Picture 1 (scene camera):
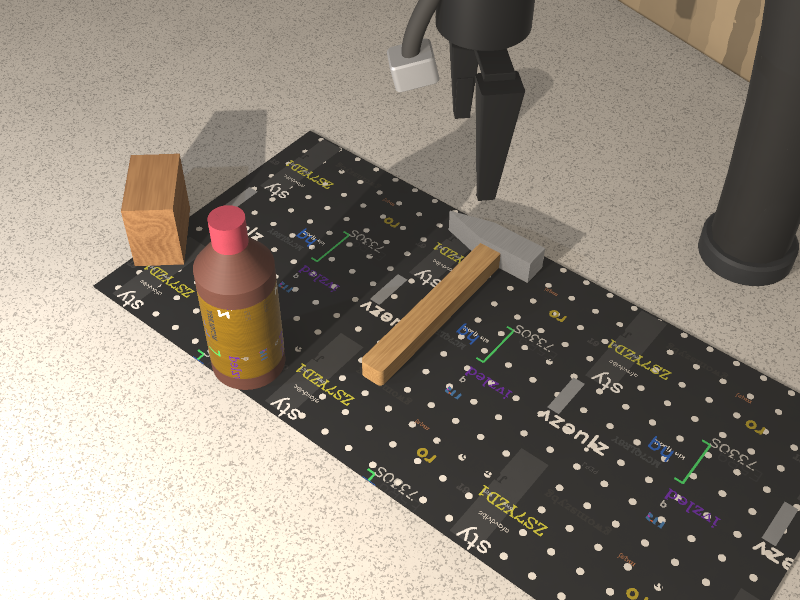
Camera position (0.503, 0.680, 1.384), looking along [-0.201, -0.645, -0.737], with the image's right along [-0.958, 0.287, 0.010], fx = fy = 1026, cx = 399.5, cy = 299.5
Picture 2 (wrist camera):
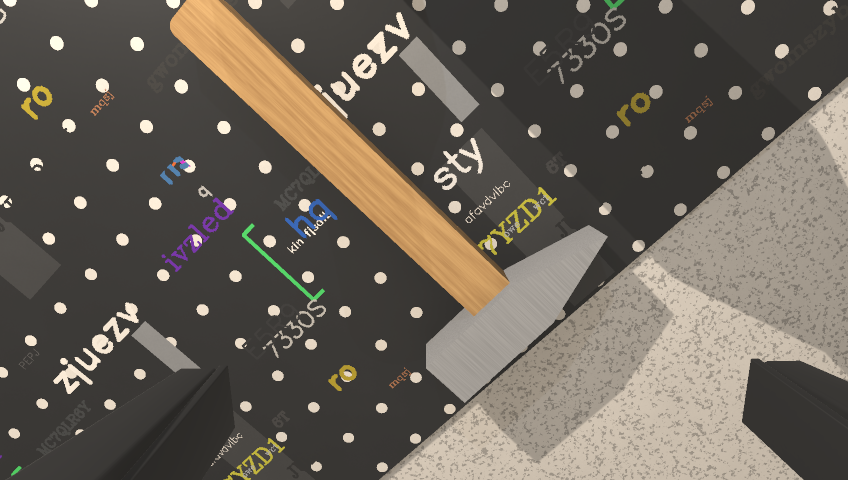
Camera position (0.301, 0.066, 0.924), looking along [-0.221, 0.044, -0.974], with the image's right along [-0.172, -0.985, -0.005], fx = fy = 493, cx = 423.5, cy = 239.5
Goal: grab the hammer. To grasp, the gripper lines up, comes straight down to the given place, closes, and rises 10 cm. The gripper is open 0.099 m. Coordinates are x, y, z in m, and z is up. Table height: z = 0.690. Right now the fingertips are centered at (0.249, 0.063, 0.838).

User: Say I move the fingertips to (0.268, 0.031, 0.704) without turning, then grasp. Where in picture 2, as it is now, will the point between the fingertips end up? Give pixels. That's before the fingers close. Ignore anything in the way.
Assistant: (514, 186)

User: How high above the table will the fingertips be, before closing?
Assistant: 0.014 m

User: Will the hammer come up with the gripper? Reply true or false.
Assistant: false

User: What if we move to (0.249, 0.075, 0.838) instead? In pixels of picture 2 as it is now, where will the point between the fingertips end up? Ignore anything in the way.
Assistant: (425, 402)

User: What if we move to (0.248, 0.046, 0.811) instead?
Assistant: (543, 327)
